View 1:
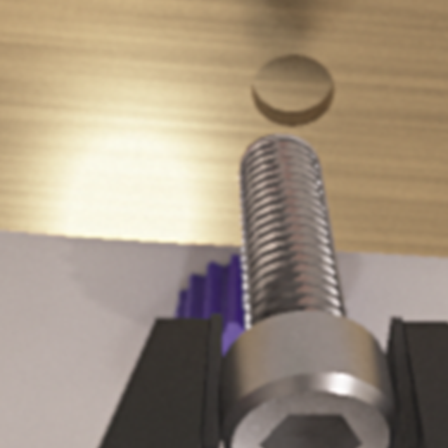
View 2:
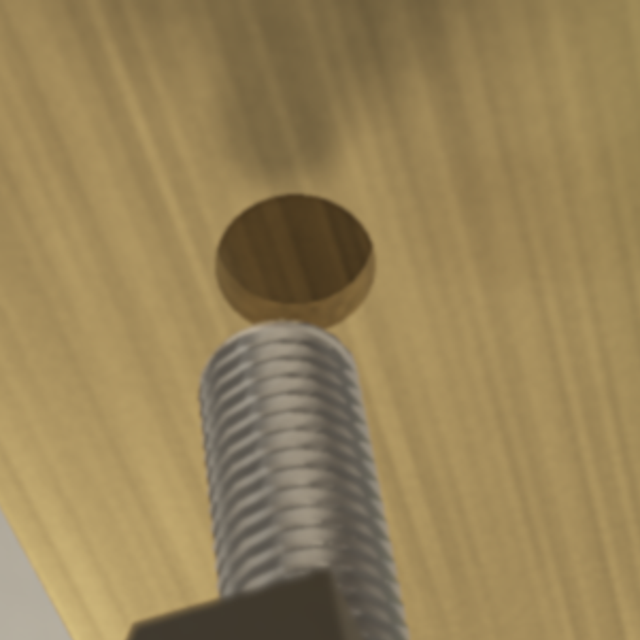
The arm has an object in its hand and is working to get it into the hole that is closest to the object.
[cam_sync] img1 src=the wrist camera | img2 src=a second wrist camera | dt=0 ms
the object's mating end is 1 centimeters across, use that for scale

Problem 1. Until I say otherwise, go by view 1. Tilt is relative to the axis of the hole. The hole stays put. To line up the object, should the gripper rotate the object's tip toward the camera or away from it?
Rotate the tip 4° toward the camera.
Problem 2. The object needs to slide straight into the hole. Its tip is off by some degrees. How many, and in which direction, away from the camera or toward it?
4 degrees, away from the camera.
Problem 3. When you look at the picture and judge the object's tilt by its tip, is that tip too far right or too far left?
The tip is too far left.
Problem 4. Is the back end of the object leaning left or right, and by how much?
Right, 3°
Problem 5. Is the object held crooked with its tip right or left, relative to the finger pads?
left
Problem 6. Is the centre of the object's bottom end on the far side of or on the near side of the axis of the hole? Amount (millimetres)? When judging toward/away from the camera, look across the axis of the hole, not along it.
far side, 0.5 mm
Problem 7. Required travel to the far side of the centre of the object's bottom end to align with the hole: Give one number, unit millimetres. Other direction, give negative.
-0.5
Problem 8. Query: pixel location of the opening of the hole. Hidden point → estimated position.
(293, 91)
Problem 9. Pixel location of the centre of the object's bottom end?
(279, 167)
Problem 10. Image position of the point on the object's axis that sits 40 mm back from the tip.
(307, 416)
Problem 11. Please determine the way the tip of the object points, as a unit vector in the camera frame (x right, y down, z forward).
[-0.06, -0.69, 0.72]
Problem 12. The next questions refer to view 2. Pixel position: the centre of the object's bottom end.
(277, 384)
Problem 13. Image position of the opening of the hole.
(295, 266)
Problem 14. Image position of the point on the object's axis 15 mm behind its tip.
(302, 552)
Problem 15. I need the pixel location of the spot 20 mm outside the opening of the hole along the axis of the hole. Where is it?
(298, 453)
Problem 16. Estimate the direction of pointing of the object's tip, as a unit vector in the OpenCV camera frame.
[-0.09, -0.75, 0.65]
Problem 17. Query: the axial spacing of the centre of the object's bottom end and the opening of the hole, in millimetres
15.1 mm
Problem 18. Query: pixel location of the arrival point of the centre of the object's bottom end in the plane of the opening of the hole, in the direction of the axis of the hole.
(277, 246)
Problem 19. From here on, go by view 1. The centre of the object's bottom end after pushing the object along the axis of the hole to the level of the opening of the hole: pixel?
(278, 95)
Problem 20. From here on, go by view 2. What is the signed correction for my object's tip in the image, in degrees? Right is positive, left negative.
5°
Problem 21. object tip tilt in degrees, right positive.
-5
